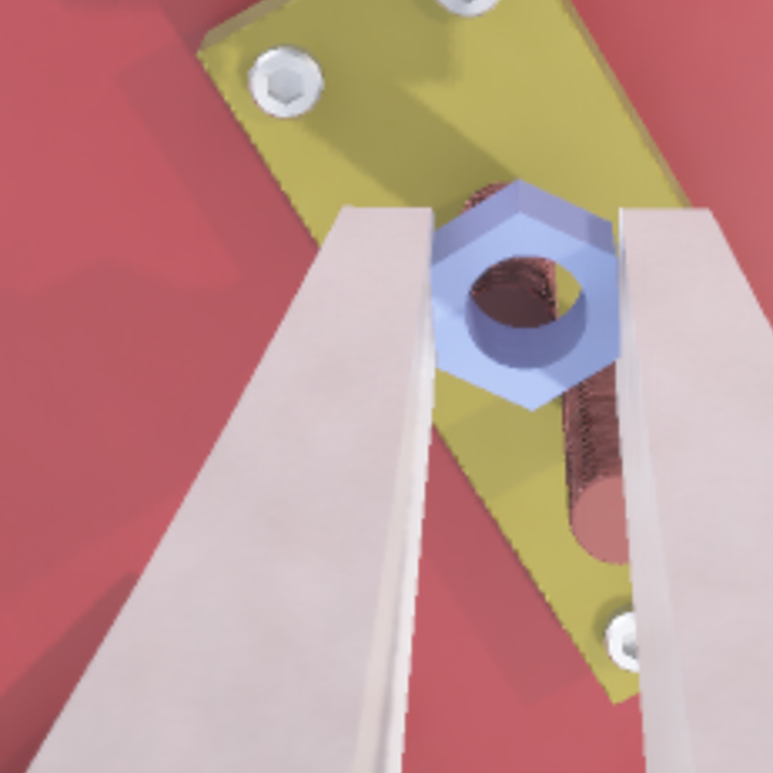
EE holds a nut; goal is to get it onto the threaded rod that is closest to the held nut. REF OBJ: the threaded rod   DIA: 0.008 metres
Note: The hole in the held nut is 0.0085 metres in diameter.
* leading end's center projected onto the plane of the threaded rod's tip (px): (524, 267)
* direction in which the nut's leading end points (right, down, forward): [0.00, -0.26, 0.97]
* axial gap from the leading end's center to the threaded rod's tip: 1.2 mm
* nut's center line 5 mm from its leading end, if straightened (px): (525, 301)
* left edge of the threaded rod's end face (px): (452, 334)
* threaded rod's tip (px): (505, 334)
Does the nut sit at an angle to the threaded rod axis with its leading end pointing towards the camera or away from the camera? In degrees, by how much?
0 degrees
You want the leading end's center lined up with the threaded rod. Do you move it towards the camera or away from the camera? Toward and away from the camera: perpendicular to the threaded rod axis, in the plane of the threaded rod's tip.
away
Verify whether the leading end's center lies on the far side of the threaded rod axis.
no
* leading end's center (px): (524, 274)
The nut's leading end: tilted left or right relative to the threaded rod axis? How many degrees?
0 degrees
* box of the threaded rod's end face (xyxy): [453, 286, 557, 382]
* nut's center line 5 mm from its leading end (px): (525, 302)
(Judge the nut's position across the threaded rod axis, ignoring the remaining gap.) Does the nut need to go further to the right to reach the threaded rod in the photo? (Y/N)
N
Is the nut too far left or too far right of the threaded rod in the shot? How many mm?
Right, 1.5 mm
